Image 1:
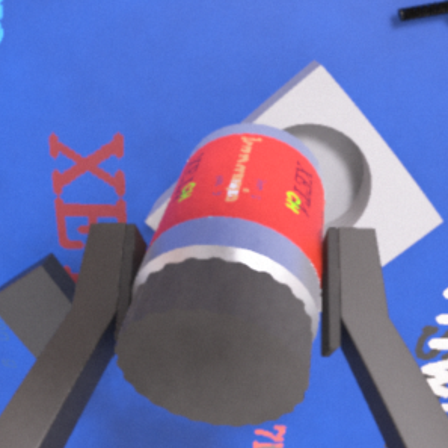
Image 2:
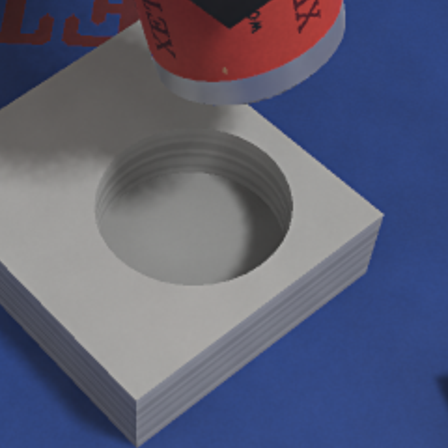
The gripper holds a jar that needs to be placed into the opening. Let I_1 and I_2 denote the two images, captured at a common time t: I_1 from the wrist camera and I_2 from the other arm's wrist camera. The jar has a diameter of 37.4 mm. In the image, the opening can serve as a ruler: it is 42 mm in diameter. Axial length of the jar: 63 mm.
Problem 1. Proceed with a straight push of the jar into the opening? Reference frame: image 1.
Not yet. Swing the jar's rear end 8.9° right and 13.9° toward the camera, pivoting on its leading end. Shift the jar 15.5 mm right and 12.5 mm away from the camera. Then slide it straight in.
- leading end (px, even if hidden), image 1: (254, 182)
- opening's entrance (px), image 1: (308, 186)
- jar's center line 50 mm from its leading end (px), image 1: (221, 323)
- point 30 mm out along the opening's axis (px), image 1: (318, 221)
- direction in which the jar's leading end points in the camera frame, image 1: [0.15, -0.72, 0.68]
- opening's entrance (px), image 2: (192, 203)
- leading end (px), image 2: (249, 46)
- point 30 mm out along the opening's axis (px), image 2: (198, 103)
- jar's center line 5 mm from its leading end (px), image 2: (244, 26)
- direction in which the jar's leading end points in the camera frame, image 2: [0.32, 0.56, 0.77]
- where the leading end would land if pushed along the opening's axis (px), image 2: (239, 141)
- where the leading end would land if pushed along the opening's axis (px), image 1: (255, 156)

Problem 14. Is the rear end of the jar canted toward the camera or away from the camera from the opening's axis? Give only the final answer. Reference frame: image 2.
away

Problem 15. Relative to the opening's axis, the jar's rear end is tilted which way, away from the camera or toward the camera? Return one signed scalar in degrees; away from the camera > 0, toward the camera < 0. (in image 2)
5.9
